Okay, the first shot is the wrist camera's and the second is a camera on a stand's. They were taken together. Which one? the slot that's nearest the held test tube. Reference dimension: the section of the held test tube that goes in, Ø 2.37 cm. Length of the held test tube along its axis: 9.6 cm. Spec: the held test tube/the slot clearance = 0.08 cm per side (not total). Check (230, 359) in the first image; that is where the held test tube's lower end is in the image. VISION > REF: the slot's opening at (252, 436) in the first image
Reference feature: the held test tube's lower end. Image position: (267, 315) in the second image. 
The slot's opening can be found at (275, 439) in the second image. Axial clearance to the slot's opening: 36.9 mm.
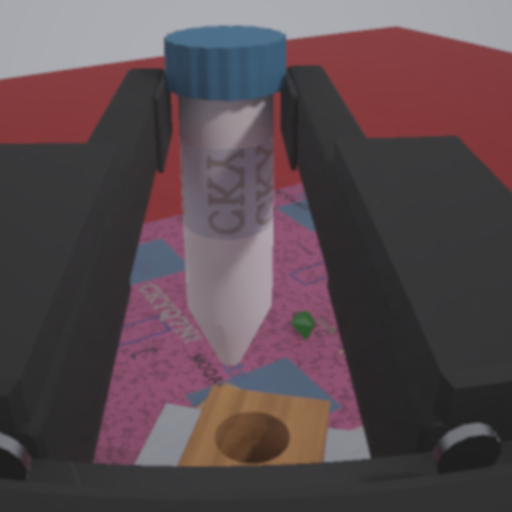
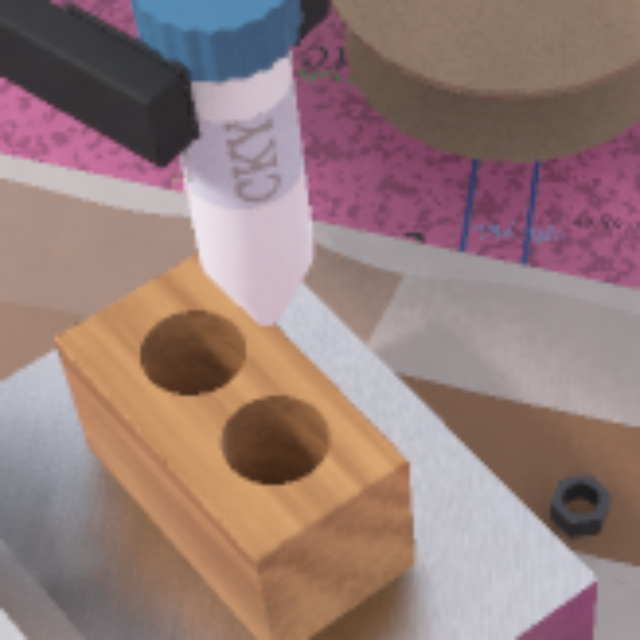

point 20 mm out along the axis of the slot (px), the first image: (252, 393)
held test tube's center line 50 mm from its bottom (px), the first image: (227, 209)
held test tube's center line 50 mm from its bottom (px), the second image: (241, 154)
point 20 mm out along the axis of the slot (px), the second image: (266, 388)
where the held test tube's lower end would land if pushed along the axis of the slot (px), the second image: (284, 414)
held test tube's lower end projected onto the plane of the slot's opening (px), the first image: (231, 443)

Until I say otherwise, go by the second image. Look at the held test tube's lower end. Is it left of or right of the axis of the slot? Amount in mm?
right, 2.9 mm

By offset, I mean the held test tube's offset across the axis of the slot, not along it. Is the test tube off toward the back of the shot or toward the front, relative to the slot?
Toward the back

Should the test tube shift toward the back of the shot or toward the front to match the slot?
Toward the front
